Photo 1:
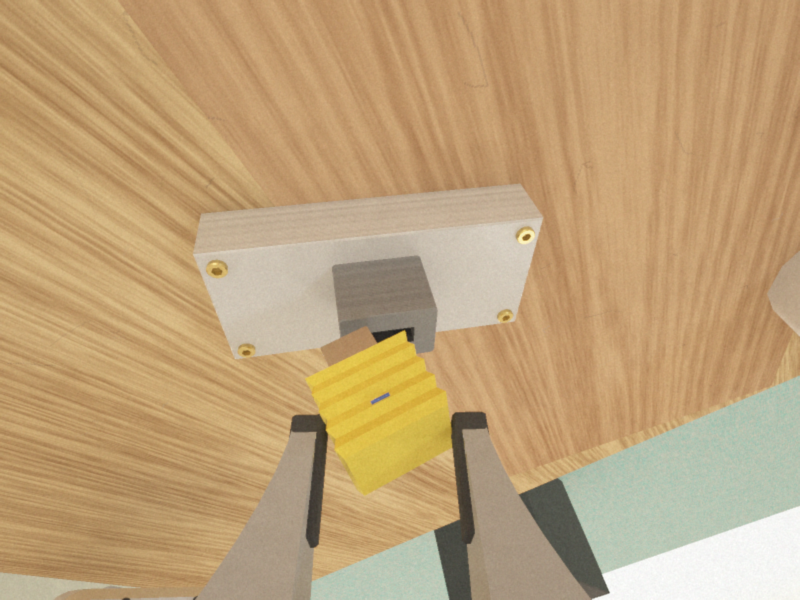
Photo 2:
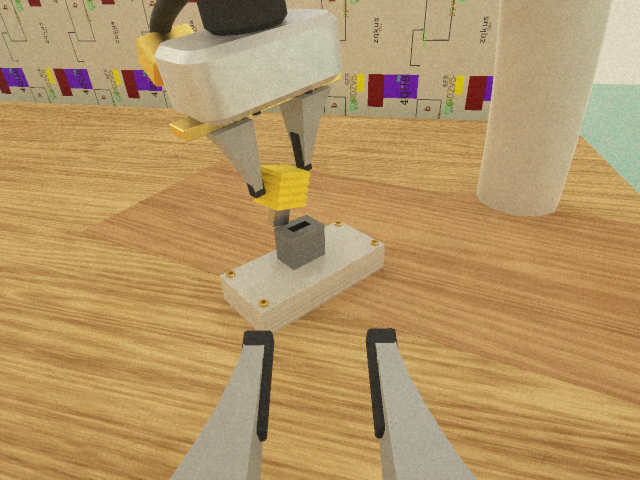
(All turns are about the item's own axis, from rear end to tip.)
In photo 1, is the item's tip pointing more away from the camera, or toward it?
away
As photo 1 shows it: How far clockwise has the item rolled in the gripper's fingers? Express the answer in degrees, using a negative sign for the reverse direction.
-10
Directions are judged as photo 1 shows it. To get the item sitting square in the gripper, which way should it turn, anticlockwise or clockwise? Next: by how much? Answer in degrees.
clockwise, 10°
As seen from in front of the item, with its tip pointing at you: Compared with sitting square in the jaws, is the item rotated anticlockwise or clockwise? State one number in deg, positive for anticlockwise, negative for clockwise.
-10
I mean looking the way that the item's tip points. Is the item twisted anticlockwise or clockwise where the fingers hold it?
anticlockwise
